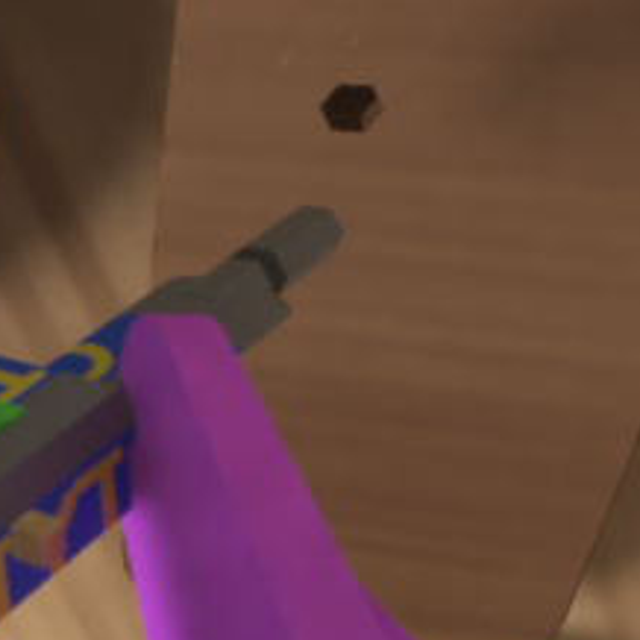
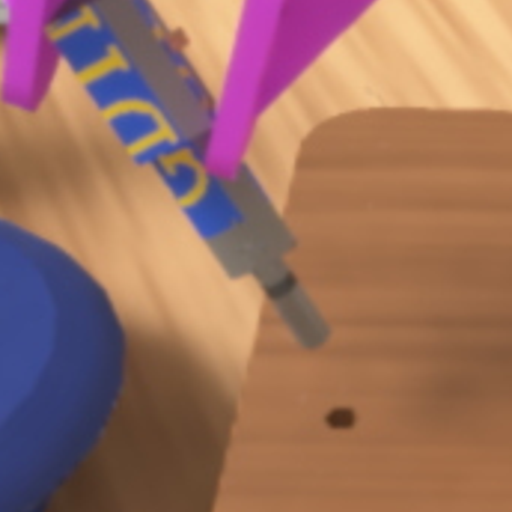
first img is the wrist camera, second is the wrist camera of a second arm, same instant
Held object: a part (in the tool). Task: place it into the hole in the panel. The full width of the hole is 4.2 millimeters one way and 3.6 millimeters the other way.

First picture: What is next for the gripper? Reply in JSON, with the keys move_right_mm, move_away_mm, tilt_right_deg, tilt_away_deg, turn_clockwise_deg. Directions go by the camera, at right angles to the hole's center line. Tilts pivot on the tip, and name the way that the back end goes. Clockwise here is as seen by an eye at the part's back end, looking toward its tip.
{"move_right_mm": 1.9, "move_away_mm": -1.5, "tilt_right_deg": 26, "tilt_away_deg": 10, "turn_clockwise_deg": 12}
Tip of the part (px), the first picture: (317, 229)
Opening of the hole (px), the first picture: (351, 108)
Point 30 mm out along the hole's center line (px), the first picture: (350, 387)
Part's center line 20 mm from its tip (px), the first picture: (139, 362)
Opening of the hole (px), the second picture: (342, 418)
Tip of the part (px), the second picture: (317, 340)
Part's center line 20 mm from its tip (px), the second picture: (219, 194)
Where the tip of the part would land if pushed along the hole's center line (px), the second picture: (325, 428)
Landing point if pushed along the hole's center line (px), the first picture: (321, 128)
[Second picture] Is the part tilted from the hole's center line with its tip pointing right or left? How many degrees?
25.8 degrees right
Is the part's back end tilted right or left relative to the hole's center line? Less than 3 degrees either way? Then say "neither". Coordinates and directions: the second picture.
Left
